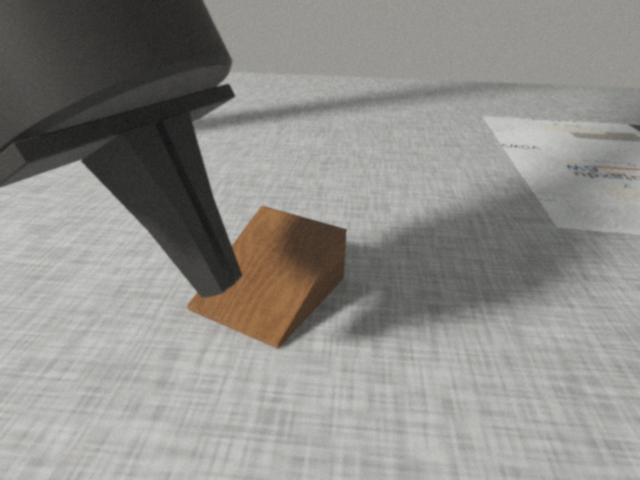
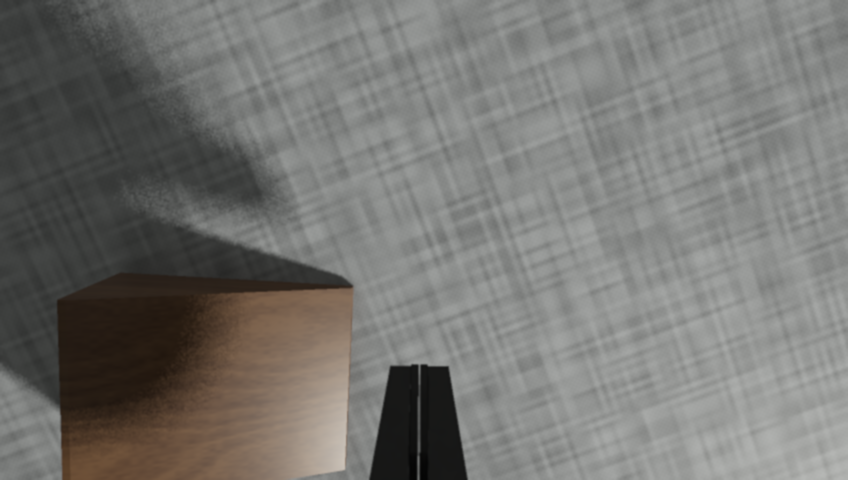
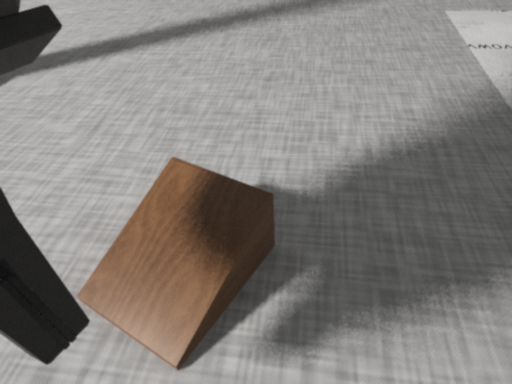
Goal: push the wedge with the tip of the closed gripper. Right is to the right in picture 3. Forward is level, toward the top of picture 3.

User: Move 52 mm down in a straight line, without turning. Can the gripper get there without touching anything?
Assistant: No
